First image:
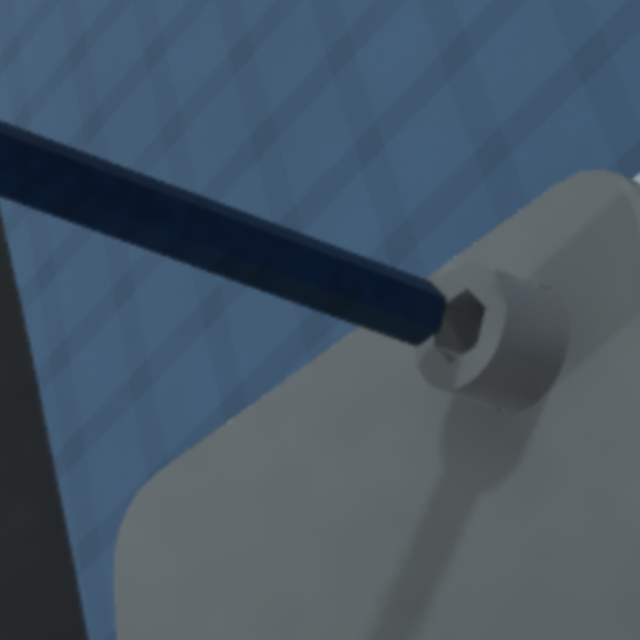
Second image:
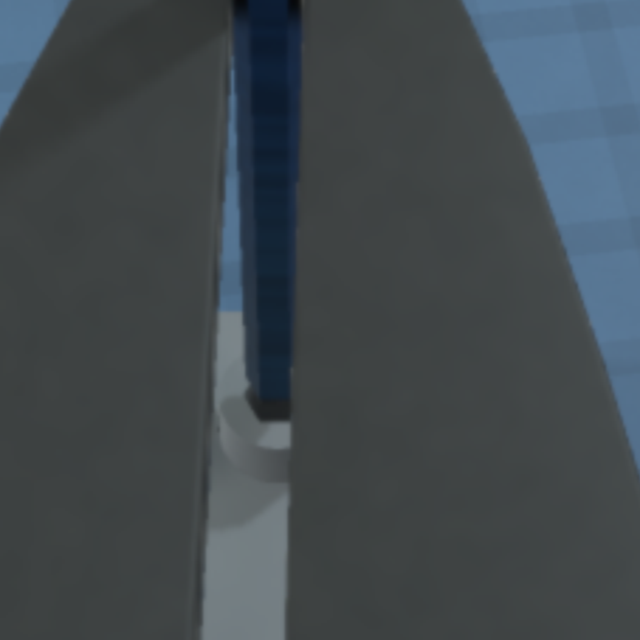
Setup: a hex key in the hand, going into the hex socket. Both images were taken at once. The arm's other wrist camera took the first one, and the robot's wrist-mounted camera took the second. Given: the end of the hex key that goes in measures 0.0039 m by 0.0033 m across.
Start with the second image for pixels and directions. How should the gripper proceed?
It's lined up and straight, so push it straight in.

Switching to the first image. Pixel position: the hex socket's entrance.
(459, 325)

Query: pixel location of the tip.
(427, 315)

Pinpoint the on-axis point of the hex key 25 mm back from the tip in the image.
(57, 179)

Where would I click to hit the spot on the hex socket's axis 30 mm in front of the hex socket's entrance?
(15, 160)

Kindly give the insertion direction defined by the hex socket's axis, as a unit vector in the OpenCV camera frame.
[0.87, 0.33, 0.37]

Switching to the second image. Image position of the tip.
(275, 378)

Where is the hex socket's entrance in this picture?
(277, 395)

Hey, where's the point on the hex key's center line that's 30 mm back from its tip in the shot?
(271, 98)

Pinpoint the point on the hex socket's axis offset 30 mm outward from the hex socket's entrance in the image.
(277, 122)

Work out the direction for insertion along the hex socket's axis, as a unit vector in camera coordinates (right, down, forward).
[0.00, 0.63, 0.78]

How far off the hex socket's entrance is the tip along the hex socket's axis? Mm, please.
2.2 mm

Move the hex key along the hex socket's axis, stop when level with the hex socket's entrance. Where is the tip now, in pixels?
(275, 395)

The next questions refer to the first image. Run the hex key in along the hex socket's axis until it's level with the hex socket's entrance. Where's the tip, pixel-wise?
(457, 326)
